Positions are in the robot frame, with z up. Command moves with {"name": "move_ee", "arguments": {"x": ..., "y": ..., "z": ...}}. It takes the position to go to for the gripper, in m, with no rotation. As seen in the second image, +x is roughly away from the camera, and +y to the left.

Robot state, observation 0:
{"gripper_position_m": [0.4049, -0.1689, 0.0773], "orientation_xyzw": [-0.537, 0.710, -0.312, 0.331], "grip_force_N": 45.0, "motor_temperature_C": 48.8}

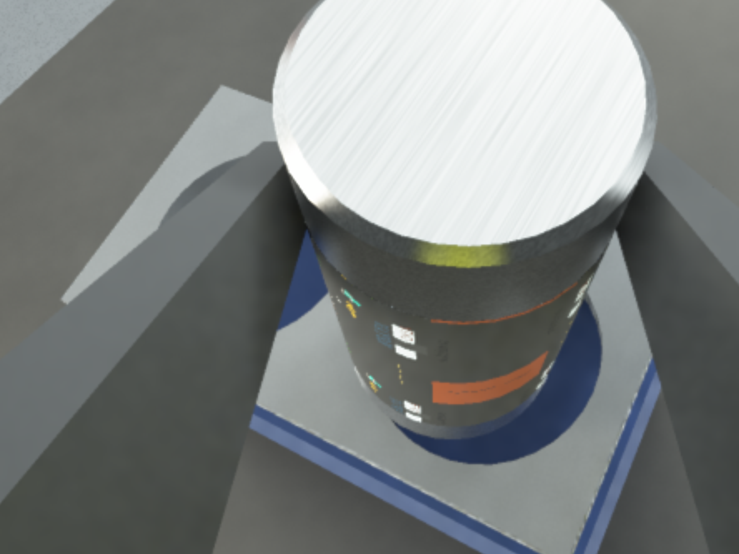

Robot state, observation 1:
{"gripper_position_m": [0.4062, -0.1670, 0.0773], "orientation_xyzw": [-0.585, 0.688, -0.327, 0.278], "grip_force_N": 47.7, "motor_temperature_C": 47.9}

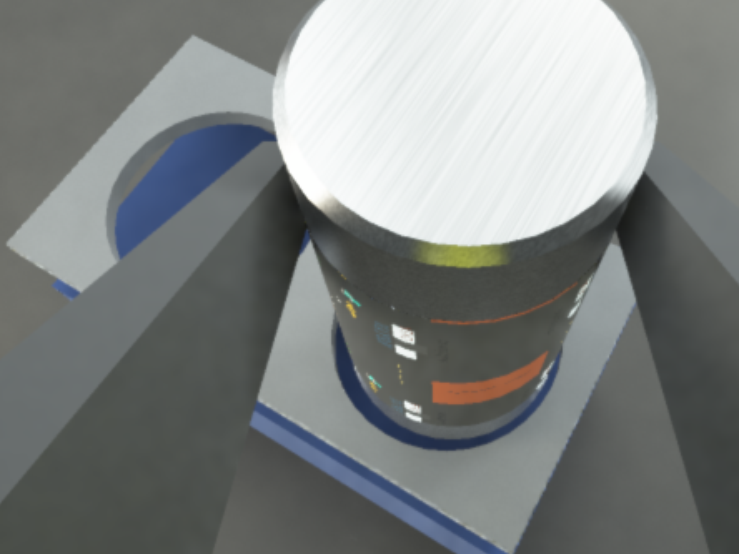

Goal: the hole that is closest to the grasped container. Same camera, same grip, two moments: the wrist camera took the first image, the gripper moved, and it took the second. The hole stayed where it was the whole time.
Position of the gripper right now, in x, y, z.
[0.4062, -0.1670, 0.0773]
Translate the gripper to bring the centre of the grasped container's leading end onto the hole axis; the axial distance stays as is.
{"name": "move_ee", "arguments": {"x": 0.4091, "y": -0.1660, "z": 0.0773}}
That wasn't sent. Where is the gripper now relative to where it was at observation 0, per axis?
[0.0013, 0.0019, 0.0000]
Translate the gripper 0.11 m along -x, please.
{"name": "move_ee", "arguments": {"x": 0.2962, "y": -0.1670, "z": 0.0773}}
